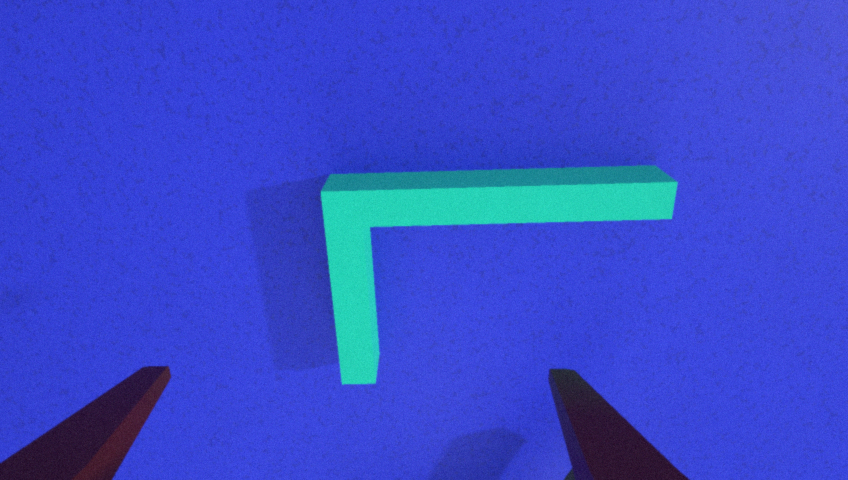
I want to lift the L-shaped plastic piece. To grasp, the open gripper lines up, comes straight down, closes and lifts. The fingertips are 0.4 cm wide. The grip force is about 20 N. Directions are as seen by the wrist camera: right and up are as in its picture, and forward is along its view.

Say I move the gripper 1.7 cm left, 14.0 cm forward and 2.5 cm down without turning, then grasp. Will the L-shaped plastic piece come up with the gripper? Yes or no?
Yes

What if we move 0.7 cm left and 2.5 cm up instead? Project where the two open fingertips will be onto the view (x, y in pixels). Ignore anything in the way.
[144, 274] and [522, 276]

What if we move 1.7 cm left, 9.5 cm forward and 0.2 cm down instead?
[232, 322] and [459, 323]

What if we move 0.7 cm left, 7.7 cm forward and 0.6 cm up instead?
[241, 311] and [487, 312]

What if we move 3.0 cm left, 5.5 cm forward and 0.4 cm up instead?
[157, 324] and [430, 326]

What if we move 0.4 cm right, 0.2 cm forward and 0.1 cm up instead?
[188, 365] and [563, 368]

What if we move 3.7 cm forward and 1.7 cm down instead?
[222, 396] and [523, 398]
